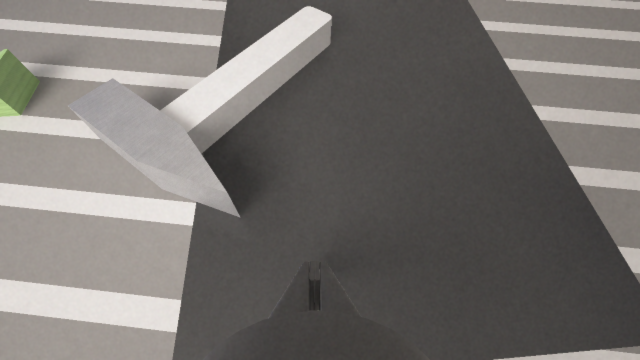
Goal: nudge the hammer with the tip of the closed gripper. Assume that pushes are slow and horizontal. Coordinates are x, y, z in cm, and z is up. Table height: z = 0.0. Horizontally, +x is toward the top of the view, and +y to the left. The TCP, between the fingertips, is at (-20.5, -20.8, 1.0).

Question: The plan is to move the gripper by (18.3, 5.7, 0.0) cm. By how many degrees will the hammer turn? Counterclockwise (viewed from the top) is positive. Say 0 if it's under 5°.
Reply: 24

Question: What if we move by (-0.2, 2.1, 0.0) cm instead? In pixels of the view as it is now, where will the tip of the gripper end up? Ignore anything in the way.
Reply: (273, 278)

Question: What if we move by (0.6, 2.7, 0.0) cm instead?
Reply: (263, 263)

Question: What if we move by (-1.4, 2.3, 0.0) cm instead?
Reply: (267, 302)

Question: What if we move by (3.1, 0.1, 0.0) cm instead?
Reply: (313, 218)

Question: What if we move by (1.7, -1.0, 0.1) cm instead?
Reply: (333, 243)

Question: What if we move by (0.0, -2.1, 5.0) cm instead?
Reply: (370, 243)
